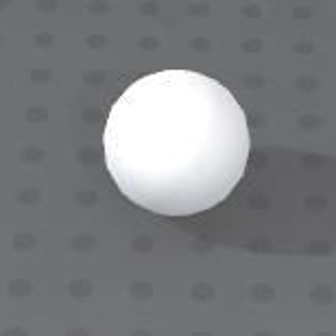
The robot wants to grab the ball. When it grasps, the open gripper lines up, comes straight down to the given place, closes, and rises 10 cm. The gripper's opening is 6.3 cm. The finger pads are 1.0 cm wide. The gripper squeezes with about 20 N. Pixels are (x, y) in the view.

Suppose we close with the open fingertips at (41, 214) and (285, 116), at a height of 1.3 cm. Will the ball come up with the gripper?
Yes
